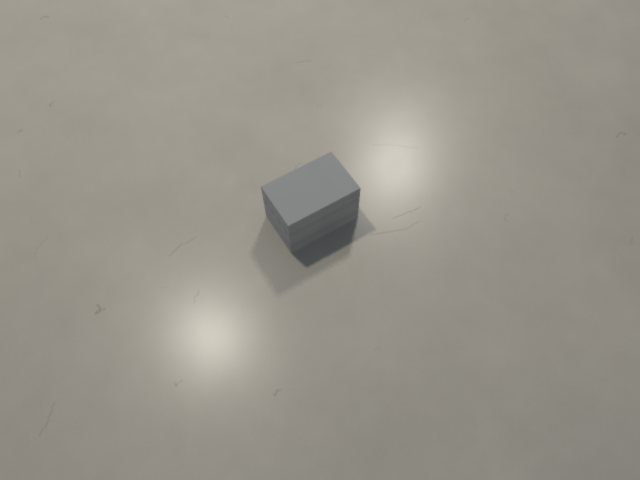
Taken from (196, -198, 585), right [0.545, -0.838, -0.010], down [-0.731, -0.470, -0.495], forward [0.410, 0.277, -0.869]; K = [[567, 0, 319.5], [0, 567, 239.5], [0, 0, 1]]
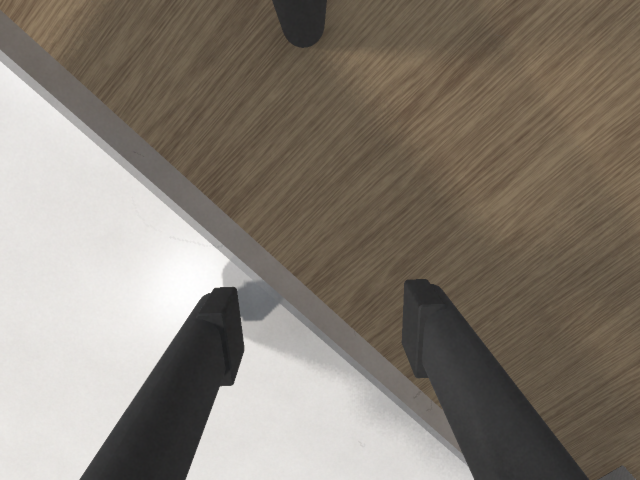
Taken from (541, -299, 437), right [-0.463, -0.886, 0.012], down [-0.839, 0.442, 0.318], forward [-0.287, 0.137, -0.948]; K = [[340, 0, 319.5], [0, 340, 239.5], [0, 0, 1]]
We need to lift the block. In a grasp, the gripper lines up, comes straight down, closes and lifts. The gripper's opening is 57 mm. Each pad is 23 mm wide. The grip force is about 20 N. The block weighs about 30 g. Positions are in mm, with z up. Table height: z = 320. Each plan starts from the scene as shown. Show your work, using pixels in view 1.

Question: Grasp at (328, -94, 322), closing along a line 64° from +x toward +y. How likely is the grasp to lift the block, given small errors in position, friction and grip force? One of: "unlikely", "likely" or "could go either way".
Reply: Open fingertips: (272, 175) and (324, 249)
Their height above the table: 2 mm
Way in: clear.
The fingers overlap it by 26 mm from their tips.
Width at the pads: 27 mm
Once gripped, the pads press on it head-on.
Weight: about 30 g
Center of mass: (311, 202), 5 mm horizontally from the middle of where it's gripped
The pads can hold that.
Answer: likely

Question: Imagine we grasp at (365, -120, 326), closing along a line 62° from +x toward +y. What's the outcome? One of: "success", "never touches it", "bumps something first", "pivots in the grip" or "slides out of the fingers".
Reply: Open fingertips: (346, 147) and (400, 221)
Their height above the table: 6 mm
Way in: clear.
Between the pads: nothing. They close 5 mm to the side of it.
Answer: never touches it
